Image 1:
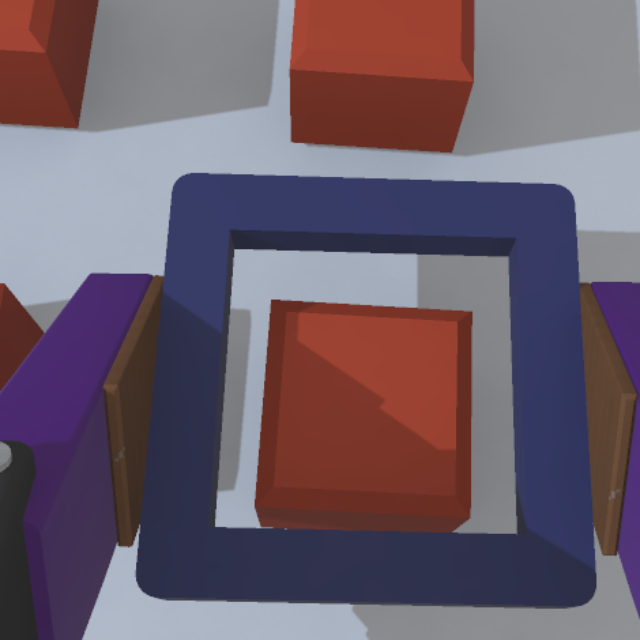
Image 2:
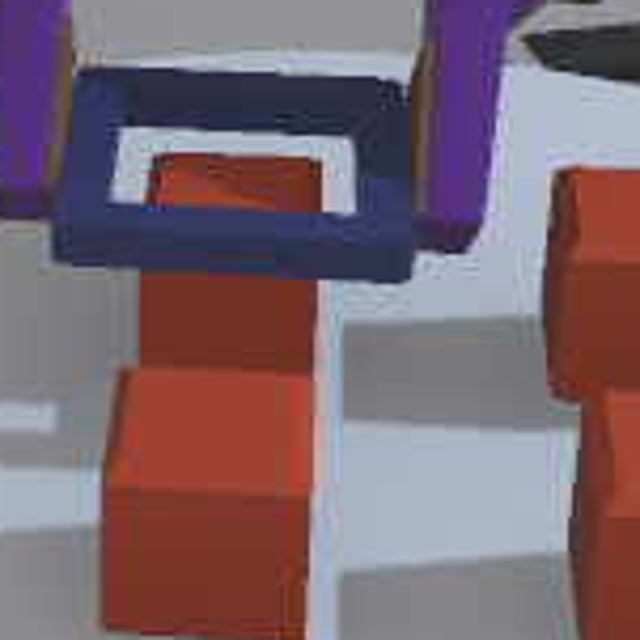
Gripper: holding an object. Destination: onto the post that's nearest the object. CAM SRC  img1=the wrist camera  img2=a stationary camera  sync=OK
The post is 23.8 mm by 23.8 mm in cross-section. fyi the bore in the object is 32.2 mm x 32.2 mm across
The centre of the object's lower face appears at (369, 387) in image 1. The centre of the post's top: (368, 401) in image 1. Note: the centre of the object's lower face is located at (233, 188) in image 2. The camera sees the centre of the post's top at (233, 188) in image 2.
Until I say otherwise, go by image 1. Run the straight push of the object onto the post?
Yes. It's lined up and straight, so slide it straight on.
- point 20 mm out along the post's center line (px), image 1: (381, 355)
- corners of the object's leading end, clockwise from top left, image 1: (180, 193), (563, 205), (584, 609), (143, 599)
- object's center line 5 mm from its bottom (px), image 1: (370, 377)
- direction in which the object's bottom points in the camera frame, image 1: [-0.03, 0.37, 0.93]
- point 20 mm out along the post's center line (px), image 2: (236, 55)
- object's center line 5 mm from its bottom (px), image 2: (235, 155)
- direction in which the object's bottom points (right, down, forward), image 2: [0.03, 0.86, 0.51]
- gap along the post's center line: 0.08 cm
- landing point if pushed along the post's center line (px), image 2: (233, 193)
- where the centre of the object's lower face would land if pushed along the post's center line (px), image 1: (368, 389)
